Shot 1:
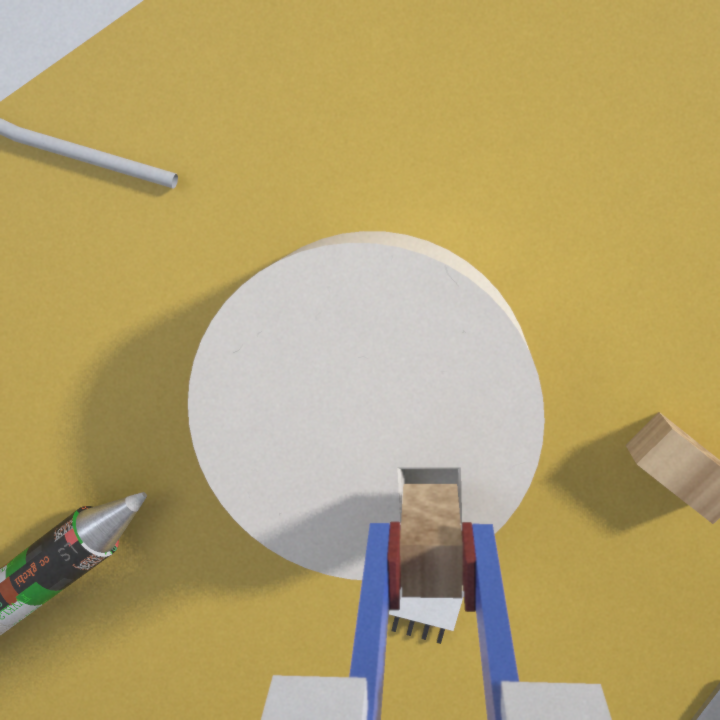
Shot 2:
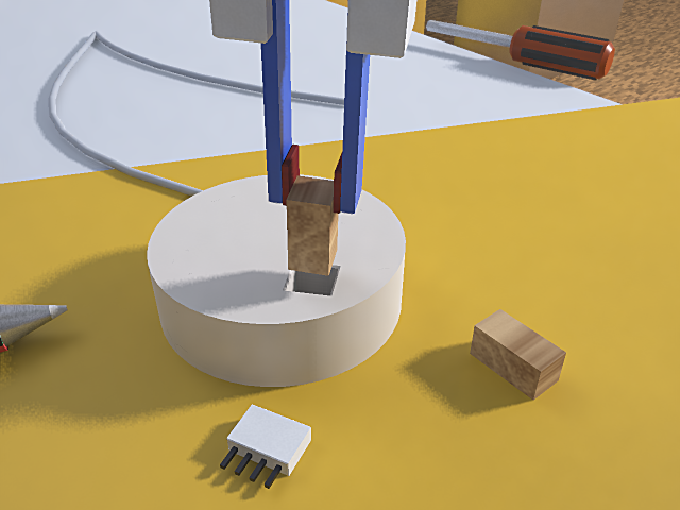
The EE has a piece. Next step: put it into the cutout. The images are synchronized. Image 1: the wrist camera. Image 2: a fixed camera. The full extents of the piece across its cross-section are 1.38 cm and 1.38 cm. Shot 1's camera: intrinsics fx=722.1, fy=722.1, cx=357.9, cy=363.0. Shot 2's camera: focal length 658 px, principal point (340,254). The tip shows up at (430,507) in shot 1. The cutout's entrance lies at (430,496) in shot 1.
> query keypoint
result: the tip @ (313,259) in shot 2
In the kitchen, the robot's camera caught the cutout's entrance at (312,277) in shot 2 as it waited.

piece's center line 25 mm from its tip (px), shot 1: (431,563)
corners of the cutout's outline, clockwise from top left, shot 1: (400,470), (458,470), (459,522), (402,521)
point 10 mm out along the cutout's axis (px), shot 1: (428,513)
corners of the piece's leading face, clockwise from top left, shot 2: (298,244), (337,250), (328,275), (288,269)
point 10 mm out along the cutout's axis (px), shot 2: (311,254)
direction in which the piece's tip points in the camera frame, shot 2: [-0.03, 0.77, 0.64]
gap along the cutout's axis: 7.5 mm
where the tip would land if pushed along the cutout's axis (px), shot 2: (313,277)
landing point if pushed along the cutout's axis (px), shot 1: (431,494)
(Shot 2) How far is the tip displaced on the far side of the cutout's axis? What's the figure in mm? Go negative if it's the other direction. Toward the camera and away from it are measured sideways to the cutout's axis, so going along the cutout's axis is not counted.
0.4
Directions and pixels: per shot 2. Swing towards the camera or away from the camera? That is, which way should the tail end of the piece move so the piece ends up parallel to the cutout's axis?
away
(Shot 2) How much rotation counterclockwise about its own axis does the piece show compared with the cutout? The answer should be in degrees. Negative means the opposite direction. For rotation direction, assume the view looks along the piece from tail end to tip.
-1.1
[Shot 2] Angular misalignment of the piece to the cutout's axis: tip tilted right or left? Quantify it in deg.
left, 1.5°
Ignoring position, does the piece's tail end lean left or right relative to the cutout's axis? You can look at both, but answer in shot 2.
right
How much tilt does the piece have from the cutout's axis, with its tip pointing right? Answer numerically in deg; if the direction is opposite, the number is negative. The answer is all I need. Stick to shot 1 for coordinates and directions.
-2.5
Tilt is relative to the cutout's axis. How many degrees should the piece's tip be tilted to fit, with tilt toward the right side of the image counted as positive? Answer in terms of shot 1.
2.5°
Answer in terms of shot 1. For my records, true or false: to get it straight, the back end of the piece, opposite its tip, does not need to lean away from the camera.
True
